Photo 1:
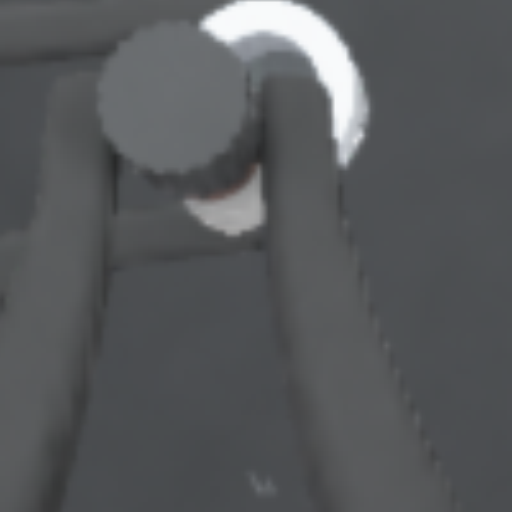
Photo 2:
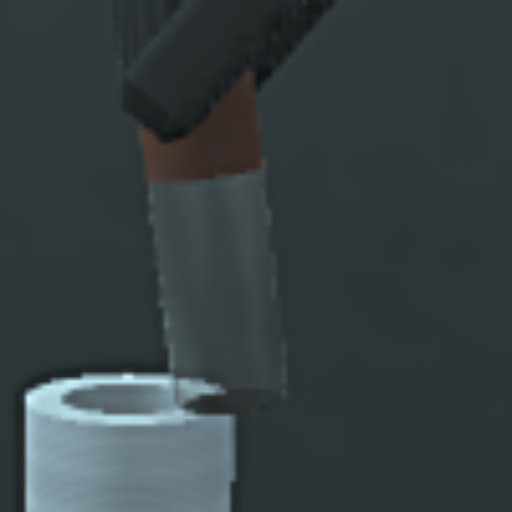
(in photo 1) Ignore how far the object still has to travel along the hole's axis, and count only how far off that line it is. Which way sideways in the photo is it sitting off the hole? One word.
left

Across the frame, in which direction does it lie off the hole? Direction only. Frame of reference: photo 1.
left

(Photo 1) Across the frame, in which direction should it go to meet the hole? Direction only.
right

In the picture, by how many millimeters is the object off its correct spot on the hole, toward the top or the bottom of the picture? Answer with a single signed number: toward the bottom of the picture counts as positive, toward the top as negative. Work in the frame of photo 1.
+8.9 mm

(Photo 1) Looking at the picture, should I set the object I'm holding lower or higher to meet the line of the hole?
higher

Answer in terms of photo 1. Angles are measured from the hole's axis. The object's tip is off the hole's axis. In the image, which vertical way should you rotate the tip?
Up

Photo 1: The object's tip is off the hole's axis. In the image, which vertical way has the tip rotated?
Down

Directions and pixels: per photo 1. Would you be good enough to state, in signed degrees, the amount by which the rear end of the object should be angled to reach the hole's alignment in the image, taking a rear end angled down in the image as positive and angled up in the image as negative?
+7°
